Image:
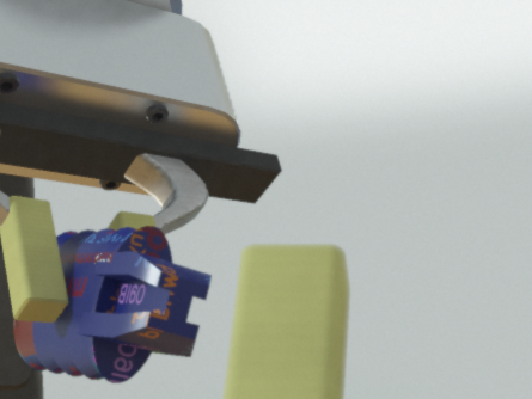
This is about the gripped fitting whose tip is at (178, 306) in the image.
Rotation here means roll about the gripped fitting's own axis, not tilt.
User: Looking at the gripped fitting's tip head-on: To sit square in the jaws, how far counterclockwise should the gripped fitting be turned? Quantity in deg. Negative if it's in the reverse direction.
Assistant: 10
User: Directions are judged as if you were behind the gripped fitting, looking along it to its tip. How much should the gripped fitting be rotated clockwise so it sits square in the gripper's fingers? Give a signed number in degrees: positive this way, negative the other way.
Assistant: 10
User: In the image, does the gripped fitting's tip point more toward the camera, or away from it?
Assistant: Toward
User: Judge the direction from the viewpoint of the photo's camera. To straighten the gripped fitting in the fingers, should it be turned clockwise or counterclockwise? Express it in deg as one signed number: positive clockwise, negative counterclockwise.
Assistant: -10
